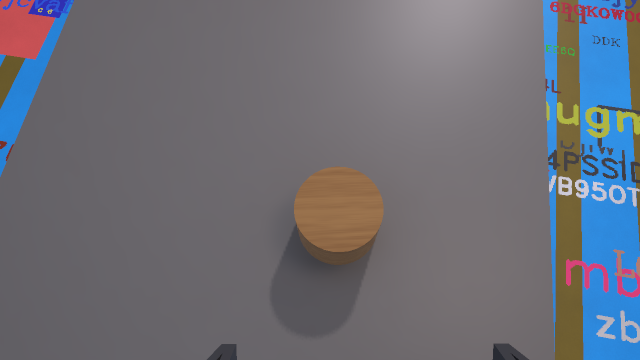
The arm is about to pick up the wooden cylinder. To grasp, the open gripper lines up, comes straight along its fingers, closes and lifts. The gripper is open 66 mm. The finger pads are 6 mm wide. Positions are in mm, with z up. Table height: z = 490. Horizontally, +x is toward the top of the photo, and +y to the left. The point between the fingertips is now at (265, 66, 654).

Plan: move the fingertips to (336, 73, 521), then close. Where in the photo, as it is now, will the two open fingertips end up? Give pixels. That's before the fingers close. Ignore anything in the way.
(275, 229) and (389, 228)

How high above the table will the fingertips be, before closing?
31 mm

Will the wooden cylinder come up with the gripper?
Yes
